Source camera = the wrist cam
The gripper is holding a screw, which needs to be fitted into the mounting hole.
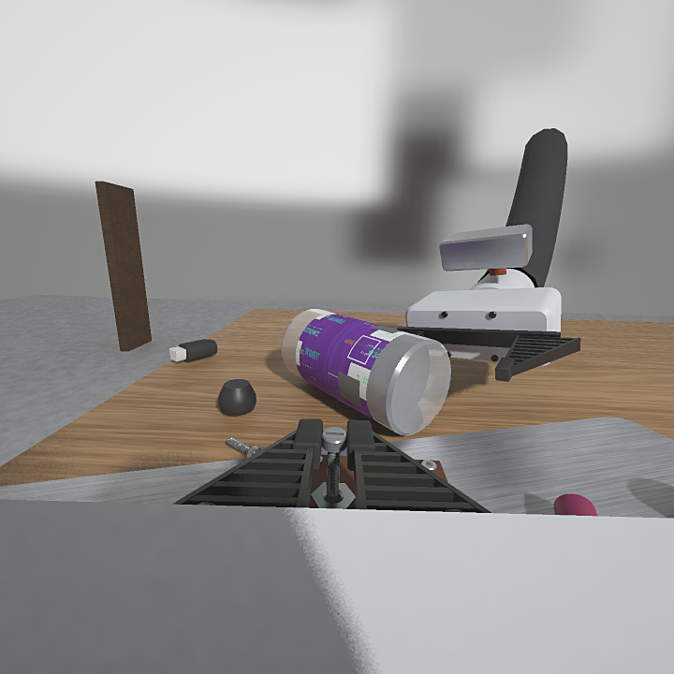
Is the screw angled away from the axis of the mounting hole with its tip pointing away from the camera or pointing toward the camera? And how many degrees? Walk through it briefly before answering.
If it were straight, the screw would be seen about 50° from end-on
It's seen about 45° from end-on
Its back end leans 50 - 45 = 5° toward the camera, so its tip points away from the camera
So: Away, 5 degrees
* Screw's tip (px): [332, 492]
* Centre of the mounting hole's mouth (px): [333, 495]
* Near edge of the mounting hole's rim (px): [333, 501]
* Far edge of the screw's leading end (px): [332, 487]
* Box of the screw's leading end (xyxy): [326, 487, 338, 497]
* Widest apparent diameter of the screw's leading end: 13 px
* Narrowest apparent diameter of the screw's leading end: 10 px
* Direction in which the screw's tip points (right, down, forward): [-0.04, 0.94, 0.35]
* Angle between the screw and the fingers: 82 degrees
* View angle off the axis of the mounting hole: 50 degrees
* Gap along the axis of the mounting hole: 1.2 mm
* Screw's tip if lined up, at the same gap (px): [333, 492]
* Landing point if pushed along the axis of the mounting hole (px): [332, 495]
